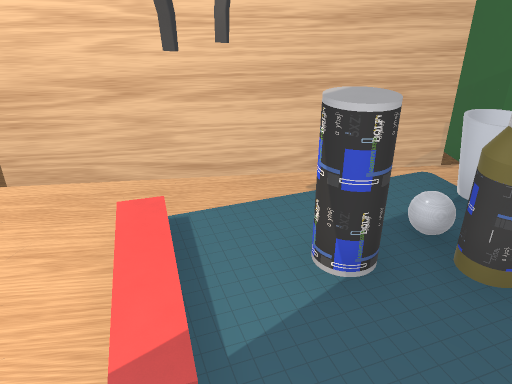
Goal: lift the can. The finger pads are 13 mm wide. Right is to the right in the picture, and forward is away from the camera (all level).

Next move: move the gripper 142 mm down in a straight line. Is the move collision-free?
Yes.
